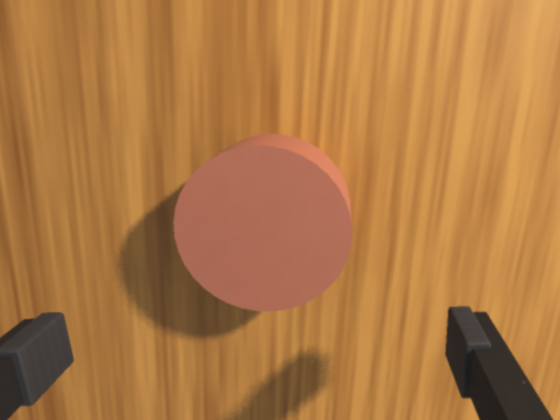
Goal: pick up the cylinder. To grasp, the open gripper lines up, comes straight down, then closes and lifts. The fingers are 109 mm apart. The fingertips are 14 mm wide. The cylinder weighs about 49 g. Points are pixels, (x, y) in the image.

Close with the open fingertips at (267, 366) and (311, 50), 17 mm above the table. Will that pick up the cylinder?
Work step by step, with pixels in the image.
Way in: clear.
The fingers overlap it by 7 mm from their tips.
Width at the pads: 53 mm
Once gripped, the pads press on it head-on.
Weight: about 49 g
Center of mass: (269, 219), 6 mm horizontally from the middle of where it's gripped
The pads can hold that.
Answer: Yes
